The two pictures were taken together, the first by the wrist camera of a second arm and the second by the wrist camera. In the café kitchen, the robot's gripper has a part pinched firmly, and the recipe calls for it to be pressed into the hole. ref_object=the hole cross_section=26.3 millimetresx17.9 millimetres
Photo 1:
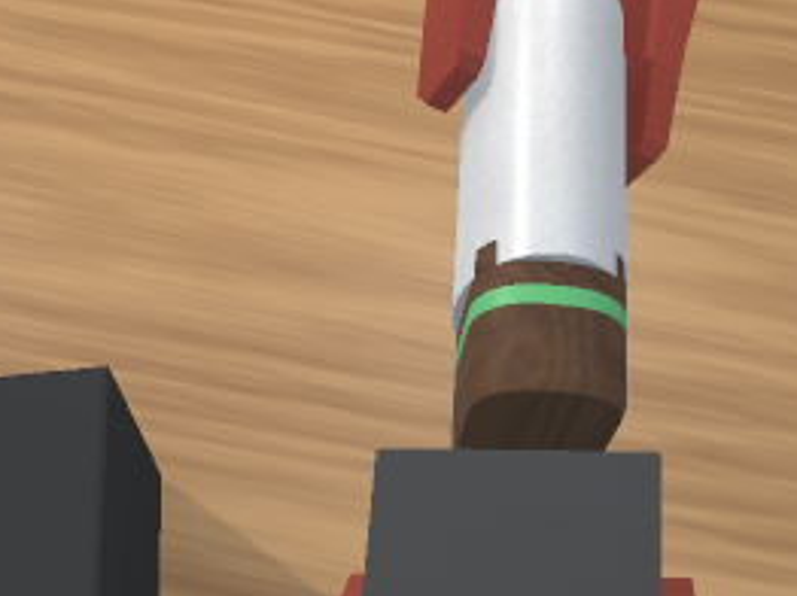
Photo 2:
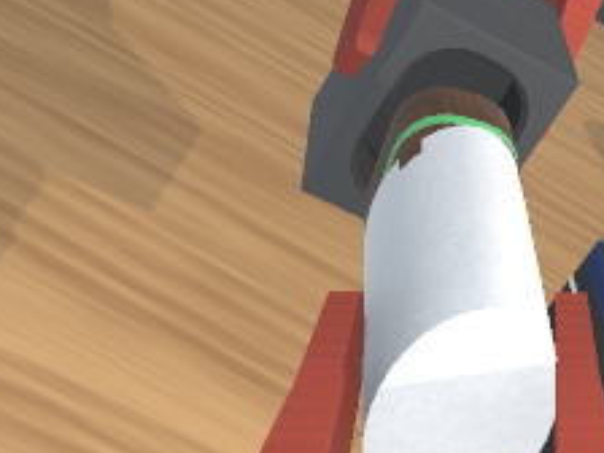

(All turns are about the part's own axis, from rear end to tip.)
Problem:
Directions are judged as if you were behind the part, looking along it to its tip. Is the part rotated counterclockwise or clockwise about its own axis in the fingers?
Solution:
Clockwise
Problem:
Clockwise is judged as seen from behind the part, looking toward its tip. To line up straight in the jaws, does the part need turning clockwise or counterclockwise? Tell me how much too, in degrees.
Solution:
20° counterclockwise
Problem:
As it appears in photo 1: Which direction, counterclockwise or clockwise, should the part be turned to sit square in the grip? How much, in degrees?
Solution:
20° clockwise
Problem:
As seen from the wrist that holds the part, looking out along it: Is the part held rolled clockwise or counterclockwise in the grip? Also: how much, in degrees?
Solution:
20° clockwise
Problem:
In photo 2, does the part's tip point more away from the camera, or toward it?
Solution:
Away
